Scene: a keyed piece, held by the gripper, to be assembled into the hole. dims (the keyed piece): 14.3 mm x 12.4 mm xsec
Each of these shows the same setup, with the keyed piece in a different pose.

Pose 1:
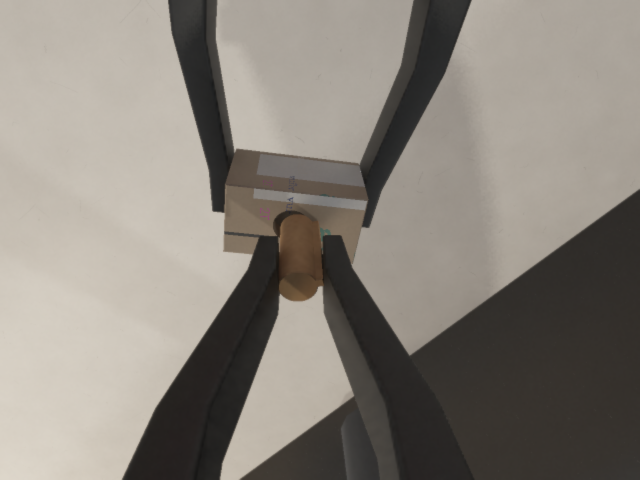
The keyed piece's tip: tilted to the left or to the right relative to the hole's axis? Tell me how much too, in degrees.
1° left
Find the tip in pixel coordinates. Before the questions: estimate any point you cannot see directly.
(297, 228)
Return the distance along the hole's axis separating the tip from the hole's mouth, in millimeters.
0.2

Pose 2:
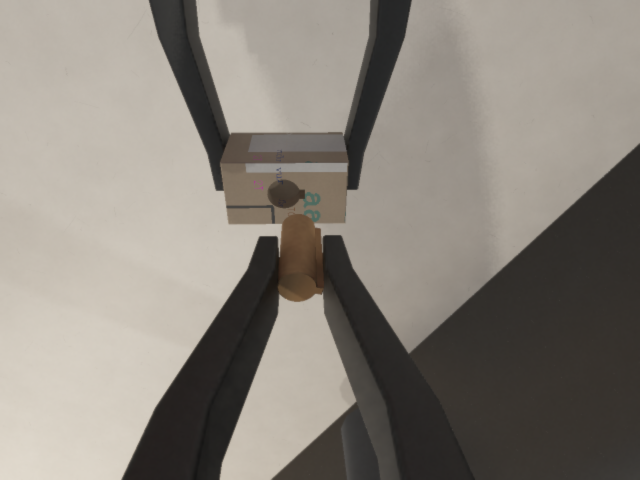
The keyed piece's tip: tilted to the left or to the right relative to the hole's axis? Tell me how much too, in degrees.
0°
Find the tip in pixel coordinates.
(298, 227)
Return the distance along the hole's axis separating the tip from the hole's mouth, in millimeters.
23.6

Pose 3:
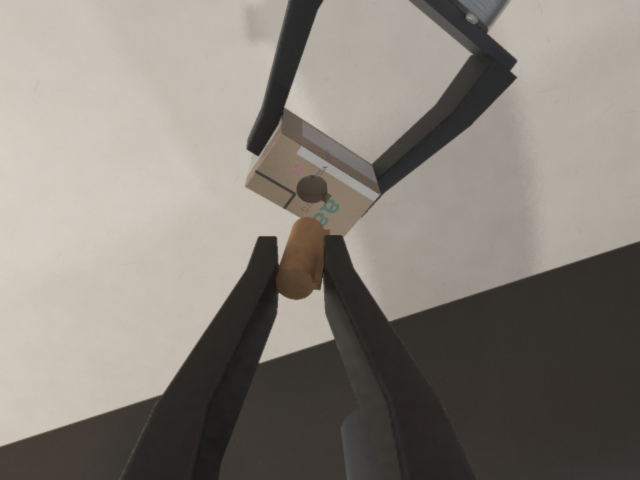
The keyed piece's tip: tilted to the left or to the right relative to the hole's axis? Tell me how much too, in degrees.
8° right
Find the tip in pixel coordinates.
(308, 231)
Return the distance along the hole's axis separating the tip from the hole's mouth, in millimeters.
29.8

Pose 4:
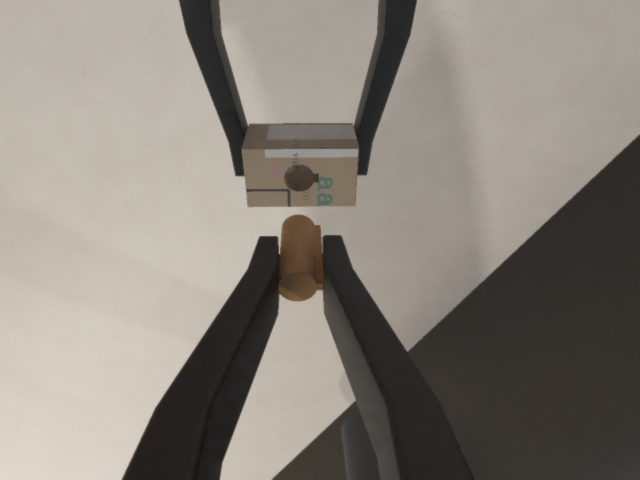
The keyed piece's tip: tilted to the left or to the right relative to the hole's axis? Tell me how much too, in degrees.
0°
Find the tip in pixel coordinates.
(298, 228)
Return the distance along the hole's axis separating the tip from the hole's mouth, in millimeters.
41.1

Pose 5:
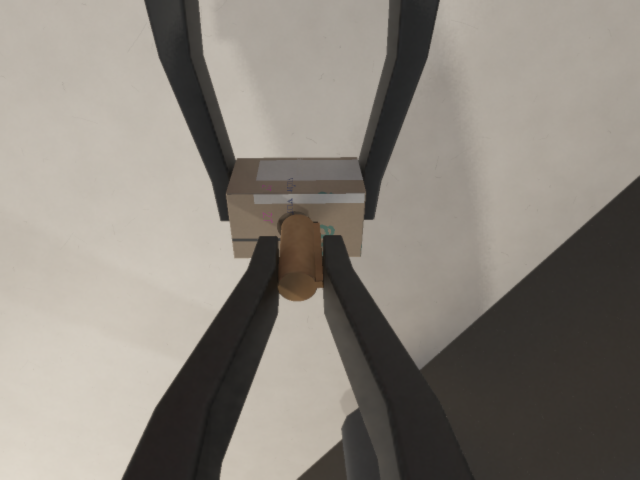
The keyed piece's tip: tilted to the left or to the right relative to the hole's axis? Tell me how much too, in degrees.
0°
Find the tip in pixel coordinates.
(298, 228)
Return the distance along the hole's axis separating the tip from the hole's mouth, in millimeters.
3.8

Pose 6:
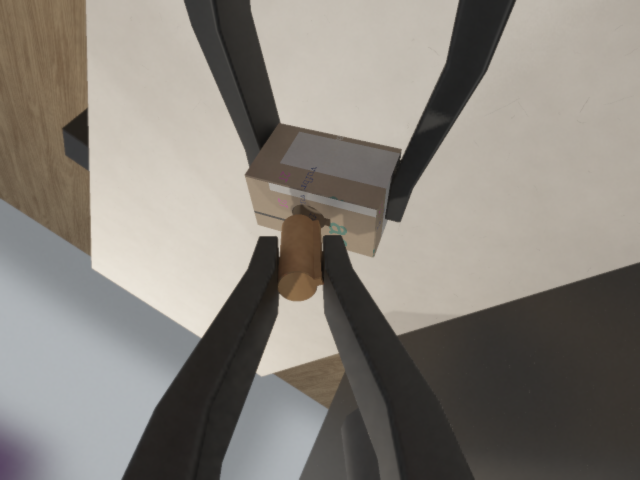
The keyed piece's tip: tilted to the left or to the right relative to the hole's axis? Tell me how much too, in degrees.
14° left
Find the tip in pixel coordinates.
(298, 228)
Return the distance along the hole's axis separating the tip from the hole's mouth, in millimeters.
6.0

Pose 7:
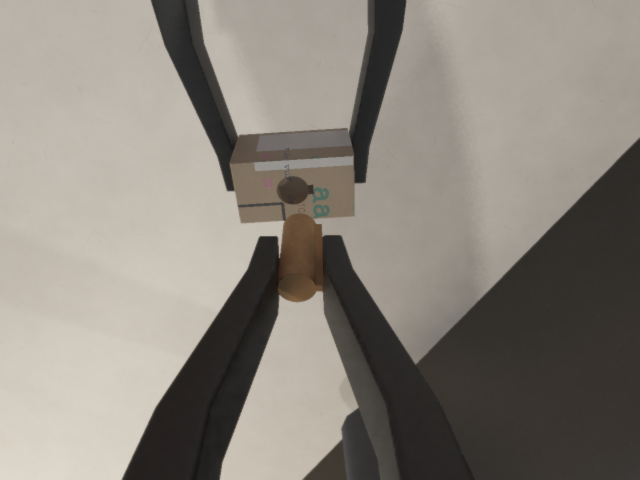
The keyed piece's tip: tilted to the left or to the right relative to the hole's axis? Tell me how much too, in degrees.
1° right
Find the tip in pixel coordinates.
(299, 226)
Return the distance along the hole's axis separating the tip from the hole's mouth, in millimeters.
28.2

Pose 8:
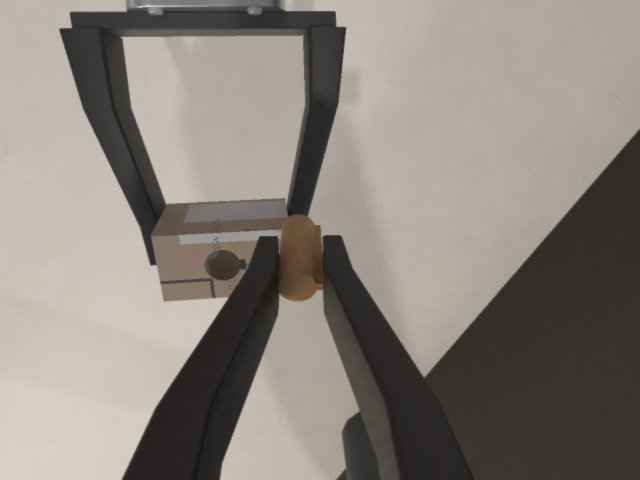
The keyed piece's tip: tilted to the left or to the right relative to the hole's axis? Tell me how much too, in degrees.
5° right
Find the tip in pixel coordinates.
(298, 228)
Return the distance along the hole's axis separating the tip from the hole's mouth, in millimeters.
3.4
